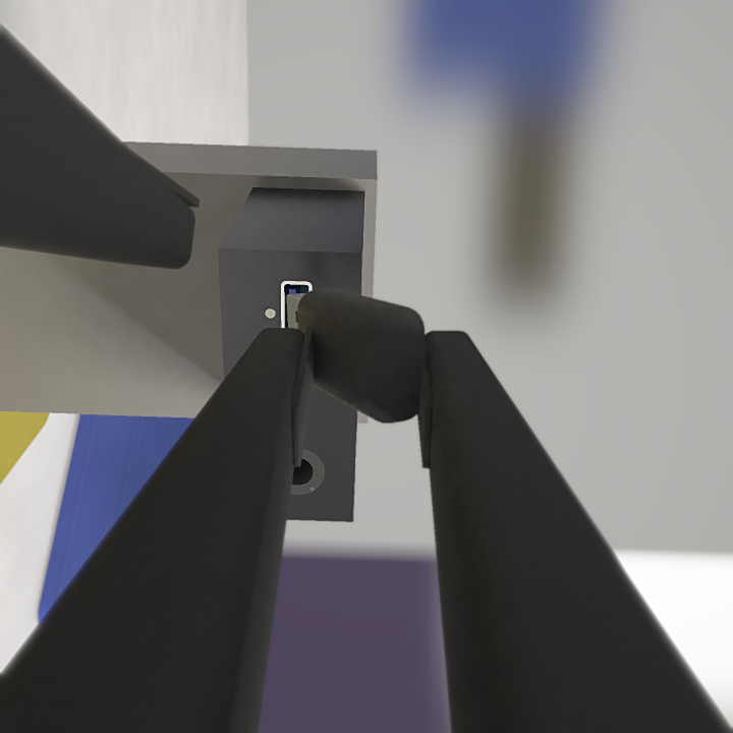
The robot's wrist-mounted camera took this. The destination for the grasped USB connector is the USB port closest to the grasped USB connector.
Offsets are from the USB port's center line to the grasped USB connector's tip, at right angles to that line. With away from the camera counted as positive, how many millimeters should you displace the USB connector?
5 mm
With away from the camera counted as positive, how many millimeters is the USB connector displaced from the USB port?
-5 mm
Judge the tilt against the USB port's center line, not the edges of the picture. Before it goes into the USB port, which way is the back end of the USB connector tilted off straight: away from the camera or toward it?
The back end is tilted 20° toward the camera.
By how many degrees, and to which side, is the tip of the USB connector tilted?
20° to the left
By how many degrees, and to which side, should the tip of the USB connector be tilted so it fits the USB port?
20° to the right
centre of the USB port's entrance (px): (296, 313)
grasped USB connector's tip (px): (299, 327)
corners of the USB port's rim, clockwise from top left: (284, 283), (308, 284), (308, 342), (284, 341)
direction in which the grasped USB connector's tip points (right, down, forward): [-0.40, -0.18, 0.90]
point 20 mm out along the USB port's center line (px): (286, 355)
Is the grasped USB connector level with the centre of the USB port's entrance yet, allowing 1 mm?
no
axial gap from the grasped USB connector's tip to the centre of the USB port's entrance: 1.7 cm
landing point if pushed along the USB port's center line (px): (307, 293)
